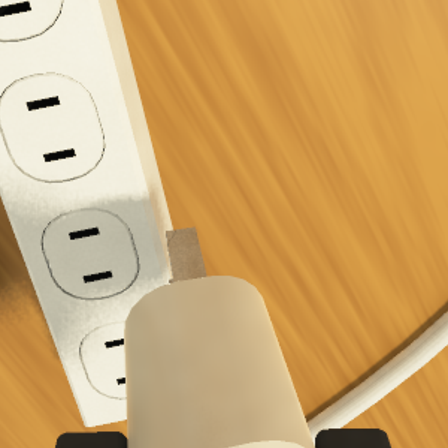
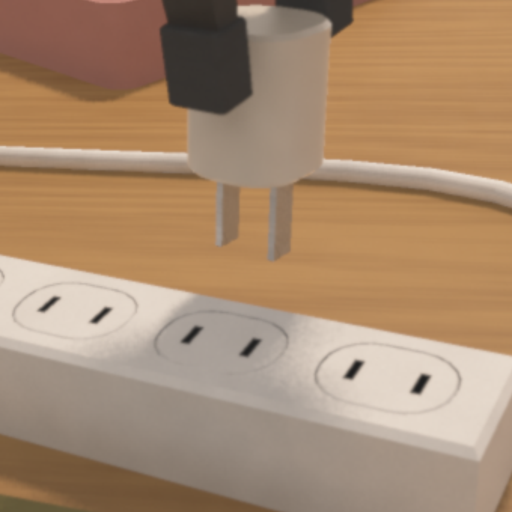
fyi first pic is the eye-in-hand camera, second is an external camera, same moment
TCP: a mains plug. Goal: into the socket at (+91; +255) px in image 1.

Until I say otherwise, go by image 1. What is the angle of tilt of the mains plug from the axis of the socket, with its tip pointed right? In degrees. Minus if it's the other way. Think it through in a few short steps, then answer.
Tip at (181, 254)
30 mm back along its center line: (207, 393)
If it were straight, that would be at (188, 394)
The difference has a component of 19.5 px right
At about 6.21 px/mm, that's 19.5 / 6.21 = 3.1 mm
Its rear end leans asin(3.1 / 30) = 6° that way, so its tip points left
Final answer: -6
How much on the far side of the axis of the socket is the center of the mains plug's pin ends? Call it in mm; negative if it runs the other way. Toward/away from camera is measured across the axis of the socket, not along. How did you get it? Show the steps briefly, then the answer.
Image 1: tip at (181, 254), socket at (91, 255)
Image 2: tip at (252, 249), socket at (220, 341)
Let g be the gap along the axis, d the offset away from image 1's camera, and s the offset to the right in image 1
s ≈ 20.2 mm
In image 1 it looks -2.2 mm out along the axis: 0.68 g + 0.73 d - 0.08 s = -2.2
In image 2 it looks 18.4 mm out along the axis: 0.85 g - 0.37 d + 0.38 s = 18.4
Solving: g = 8.7 mm, d = -8.9 mm
Final answer: -8.9
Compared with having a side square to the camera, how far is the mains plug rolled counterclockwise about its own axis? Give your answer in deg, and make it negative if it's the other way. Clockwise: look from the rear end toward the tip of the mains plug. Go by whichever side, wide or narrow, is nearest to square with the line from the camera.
-6
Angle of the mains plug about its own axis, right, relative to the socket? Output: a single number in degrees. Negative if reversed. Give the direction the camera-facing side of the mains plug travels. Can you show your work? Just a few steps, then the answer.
Across its tip, its midline runs from (167, 257) to (196, 252)
Matched to the socket, that would run from (167, 259) to (196, 250)
So it's rolled about 9° right
Final answer: 9
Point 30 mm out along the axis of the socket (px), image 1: (68, 381)
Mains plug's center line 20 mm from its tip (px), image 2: (255, 156)
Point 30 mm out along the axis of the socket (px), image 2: (212, 201)
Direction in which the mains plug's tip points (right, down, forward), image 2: [0.01, 0.89, 0.47]
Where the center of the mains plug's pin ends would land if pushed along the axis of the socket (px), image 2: (254, 286)
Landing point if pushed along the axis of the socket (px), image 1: (180, 227)
